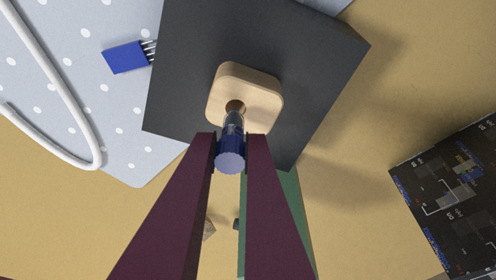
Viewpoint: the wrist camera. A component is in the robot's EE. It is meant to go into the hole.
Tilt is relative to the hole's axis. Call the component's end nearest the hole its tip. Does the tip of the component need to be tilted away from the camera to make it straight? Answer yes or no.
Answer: yes

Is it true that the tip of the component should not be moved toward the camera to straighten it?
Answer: Yes
